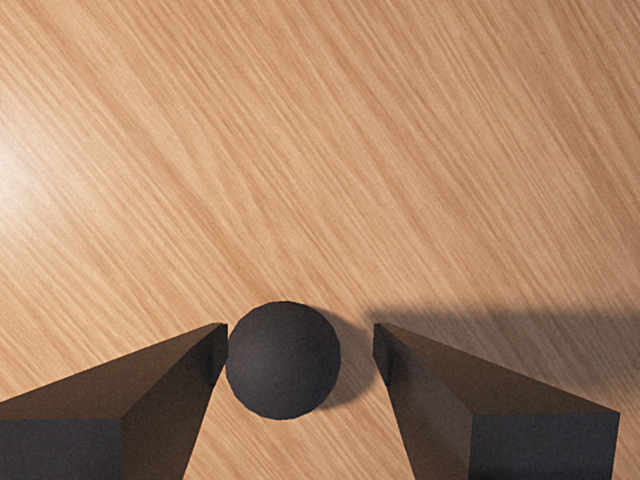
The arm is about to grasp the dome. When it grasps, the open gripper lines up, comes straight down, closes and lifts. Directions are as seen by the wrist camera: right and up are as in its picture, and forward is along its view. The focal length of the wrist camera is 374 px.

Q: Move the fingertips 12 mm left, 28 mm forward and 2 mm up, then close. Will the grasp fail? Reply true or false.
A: true

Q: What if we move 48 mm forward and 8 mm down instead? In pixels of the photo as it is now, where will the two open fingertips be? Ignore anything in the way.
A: [250, 330] and [360, 330]

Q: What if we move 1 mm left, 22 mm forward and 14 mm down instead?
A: [237, 357] and [364, 356]
